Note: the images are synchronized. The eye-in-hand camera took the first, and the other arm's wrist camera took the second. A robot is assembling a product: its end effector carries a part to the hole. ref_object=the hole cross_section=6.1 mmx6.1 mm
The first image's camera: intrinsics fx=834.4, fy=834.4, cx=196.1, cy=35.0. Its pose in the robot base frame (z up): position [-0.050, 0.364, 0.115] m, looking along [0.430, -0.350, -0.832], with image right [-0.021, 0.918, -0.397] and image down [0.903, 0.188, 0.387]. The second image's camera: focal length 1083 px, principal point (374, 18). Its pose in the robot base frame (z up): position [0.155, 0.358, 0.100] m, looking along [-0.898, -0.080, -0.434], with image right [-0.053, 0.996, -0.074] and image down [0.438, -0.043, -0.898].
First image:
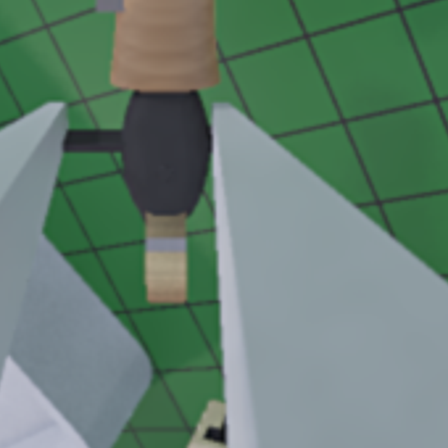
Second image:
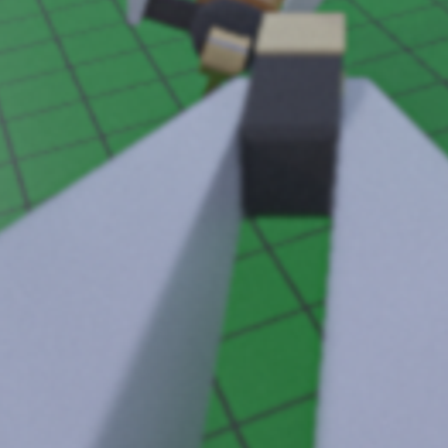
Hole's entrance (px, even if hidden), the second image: (305, 49)
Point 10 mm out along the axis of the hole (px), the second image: (308, 24)
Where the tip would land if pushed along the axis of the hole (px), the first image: (167, 366)
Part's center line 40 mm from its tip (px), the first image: (164, 20)
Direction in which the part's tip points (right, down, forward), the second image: [0.02, 0.29, -0.96]
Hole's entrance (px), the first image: (232, 427)
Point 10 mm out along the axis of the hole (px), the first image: (233, 362)
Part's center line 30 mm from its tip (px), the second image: (236, 18)
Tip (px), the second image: (214, 85)
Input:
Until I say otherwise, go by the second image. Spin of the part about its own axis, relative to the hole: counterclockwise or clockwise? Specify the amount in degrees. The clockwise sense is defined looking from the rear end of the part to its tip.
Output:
Counterclockwise, 19 degrees
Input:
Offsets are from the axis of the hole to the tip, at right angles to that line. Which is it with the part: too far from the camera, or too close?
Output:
Too far from the camera, 11.7 mm.
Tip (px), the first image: (167, 294)
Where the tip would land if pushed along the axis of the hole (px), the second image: (202, 119)
